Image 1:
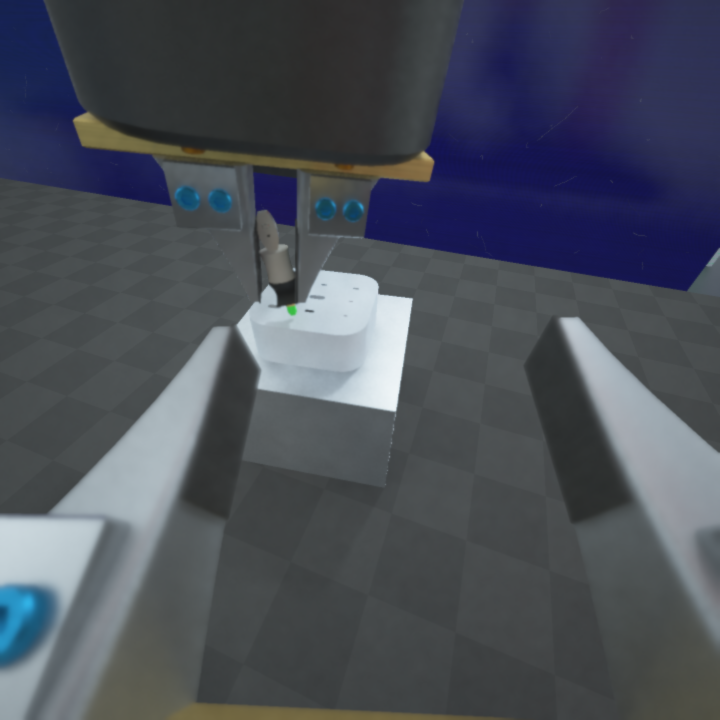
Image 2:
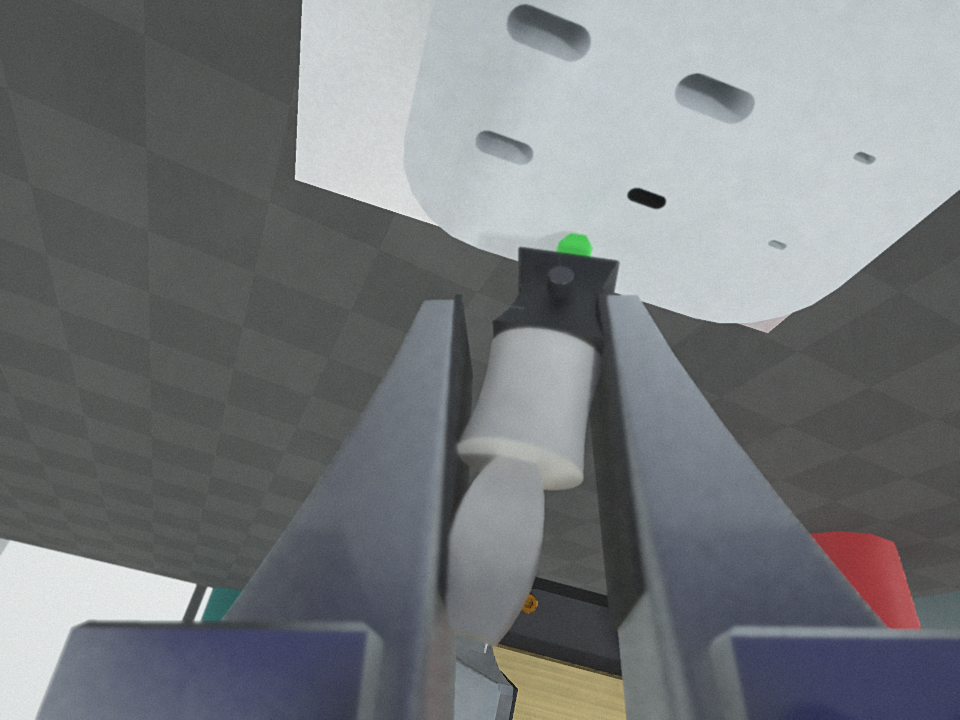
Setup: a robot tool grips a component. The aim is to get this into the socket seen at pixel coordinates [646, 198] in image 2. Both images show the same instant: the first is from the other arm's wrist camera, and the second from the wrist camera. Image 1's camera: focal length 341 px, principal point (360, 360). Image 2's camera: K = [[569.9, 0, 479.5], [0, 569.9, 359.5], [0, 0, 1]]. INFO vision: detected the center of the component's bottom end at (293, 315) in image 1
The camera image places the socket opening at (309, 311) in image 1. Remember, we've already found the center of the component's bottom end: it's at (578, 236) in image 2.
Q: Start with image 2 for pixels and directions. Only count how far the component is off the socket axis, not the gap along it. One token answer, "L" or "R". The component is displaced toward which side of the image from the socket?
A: L
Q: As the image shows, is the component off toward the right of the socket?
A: No
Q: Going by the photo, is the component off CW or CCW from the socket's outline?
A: It's off 21° CCW.
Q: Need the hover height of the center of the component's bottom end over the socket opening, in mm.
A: 1
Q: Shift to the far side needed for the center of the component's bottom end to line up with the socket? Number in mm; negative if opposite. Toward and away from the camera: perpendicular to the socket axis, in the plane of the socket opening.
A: -3
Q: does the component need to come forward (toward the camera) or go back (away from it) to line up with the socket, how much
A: forward, 3 mm
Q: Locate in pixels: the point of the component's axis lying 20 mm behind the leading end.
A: (539, 381)
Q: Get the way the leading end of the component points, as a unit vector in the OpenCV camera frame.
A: [0.27, -0.77, 0.58]
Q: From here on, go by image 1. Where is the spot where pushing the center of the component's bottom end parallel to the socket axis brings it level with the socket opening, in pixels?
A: (293, 317)
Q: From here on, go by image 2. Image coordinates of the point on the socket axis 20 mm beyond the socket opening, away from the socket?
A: (656, 351)
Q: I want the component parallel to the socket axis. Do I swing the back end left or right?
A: right
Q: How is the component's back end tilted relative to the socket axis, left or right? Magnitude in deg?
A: 8° left
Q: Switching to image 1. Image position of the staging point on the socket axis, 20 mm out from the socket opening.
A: (305, 267)
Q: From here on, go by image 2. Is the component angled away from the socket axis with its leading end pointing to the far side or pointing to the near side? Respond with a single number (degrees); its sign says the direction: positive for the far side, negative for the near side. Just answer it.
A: 2
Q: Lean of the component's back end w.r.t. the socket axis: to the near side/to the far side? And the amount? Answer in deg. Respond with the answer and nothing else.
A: 2° to the near side
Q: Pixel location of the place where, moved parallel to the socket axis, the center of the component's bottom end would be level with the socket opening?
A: (578, 227)
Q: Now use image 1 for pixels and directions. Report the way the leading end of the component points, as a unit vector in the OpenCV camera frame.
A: [0.12, 0.73, 0.67]
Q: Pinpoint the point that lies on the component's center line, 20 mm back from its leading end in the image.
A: (280, 270)
